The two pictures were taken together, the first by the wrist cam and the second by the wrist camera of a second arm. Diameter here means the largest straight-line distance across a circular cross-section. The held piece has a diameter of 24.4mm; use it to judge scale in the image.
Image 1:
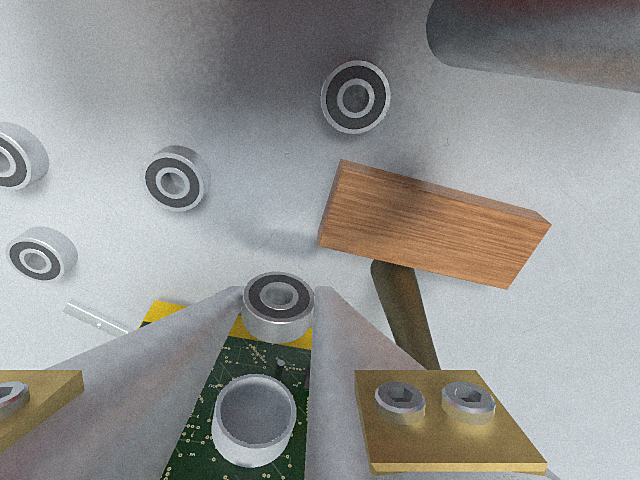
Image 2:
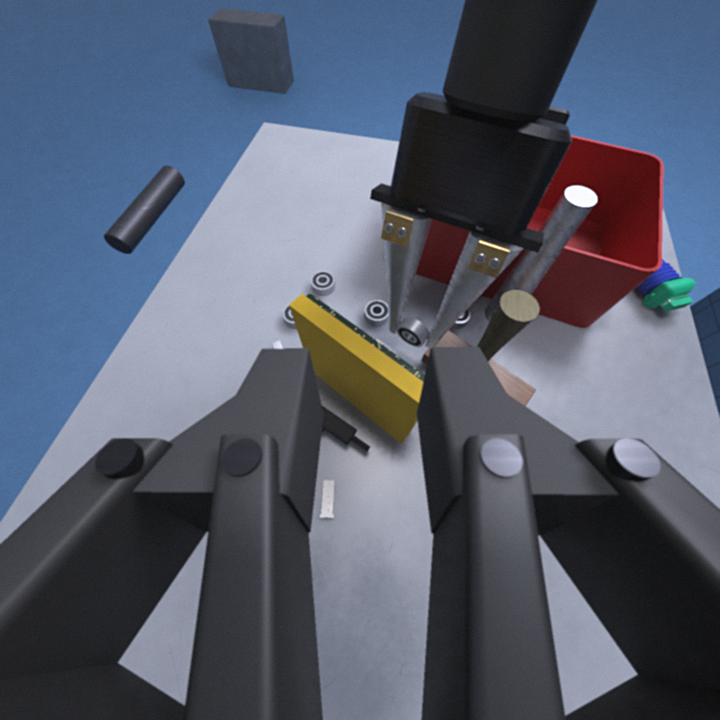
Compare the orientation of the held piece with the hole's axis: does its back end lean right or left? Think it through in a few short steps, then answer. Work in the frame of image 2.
Leading end at (409, 337)
10 mm back along its center line: (416, 327)
If it were straight, that would be at (416, 328)
The difference has a component of 1.3 px left
At about 1.27 px/mm, that's 1.3 / 1.27 = 1.0 mm
Its back end leans asin(1.0 / 10) = 6° that way, so its leading end points right
Final answer: Left
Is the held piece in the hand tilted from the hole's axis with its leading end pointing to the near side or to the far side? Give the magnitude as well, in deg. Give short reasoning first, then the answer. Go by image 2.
Leading end at (409, 337)
10 mm back along its center line: (416, 327)
If it were straight, that would be at (416, 328)
The difference has a component of 0.4 px to the near side
At about 0.67 px/mm, that's 0.4 / 0.67 = 0.6 mm
Its back end leans asin(0.6 / 10) = 3° that way, so its leading end points to the far side
Final answer: 3° to the far side
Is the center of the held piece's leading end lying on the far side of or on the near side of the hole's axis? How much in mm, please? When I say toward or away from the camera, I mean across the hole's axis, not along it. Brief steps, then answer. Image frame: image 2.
Image 2: leading end at (409, 337), hole at (386, 355)
Image 1: leading end at (276, 315), hole at (256, 407)
Let g be the gap along the axis, d the offset away from image 2's camera, and s the offset to the right in image 2
s ≈ 3.6 mm
In image 2 it looks 22.2 mm out along the axis: 0.91 g - 0.4 d = 22.2
In image 1 it looks 30.0 mm out along the axis: 0.55 g + 0.79 d + 0.27 s = 30.0
Solving: g = 31.0 mm, d = 15.1 mm
Final answer: 15.1 mm to the far side
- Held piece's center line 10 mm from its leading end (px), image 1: (279, 295)
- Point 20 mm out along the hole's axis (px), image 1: (266, 371)
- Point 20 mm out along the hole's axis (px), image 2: (403, 336)
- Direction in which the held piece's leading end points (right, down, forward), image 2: [-0.58, 0.77, -0.28]
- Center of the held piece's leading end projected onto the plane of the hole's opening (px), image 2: (384, 364)
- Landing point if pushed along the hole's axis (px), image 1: (262, 371)
